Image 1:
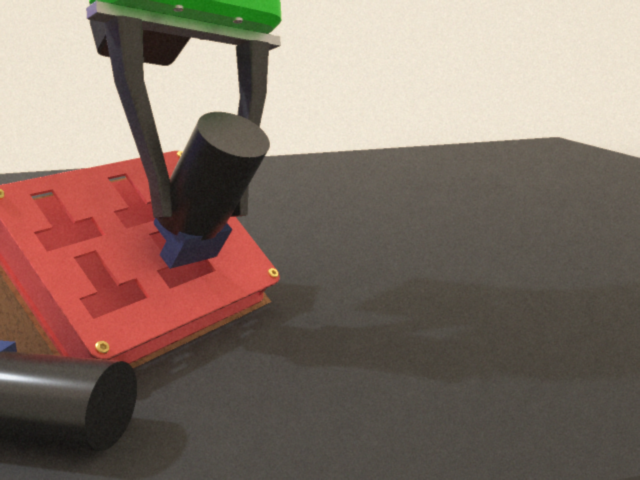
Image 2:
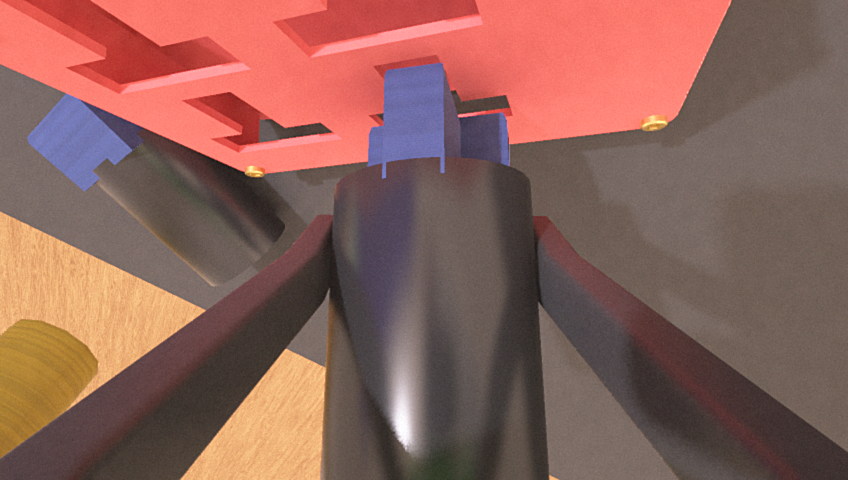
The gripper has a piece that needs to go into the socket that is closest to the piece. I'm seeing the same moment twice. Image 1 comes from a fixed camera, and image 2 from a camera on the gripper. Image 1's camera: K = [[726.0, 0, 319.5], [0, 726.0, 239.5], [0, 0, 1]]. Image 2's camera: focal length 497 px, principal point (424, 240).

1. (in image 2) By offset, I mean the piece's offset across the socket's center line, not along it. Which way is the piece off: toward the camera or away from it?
Toward the camera, 4.6 mm.
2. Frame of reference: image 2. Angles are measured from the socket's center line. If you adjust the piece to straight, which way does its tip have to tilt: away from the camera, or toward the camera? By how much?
Toward the camera, 6 degrees
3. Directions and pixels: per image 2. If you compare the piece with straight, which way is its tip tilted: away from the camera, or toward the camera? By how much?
Away from the camera, 6 degrees
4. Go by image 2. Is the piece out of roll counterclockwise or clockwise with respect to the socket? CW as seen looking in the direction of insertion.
Clockwise
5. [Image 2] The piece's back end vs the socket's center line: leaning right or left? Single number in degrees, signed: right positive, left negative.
-1
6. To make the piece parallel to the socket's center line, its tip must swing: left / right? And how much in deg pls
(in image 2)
Left, 1 degree
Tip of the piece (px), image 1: (176, 242)
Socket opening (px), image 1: (175, 255)
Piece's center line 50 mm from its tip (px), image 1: (214, 172)
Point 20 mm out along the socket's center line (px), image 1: (191, 231)
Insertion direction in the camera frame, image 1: [-0.53, 0.60, 0.60]
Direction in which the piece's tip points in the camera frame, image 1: [-0.47, 0.69, 0.55]
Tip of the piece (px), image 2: (430, 107)
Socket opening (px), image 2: (428, 97)
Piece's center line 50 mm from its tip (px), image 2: (432, 345)
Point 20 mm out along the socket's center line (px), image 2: (430, 183)
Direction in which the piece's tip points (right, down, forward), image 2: [0.00, -0.96, 0.27]
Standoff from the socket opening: 4.6 mm
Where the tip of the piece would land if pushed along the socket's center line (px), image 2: (430, 87)
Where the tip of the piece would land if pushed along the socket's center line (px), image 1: (173, 248)
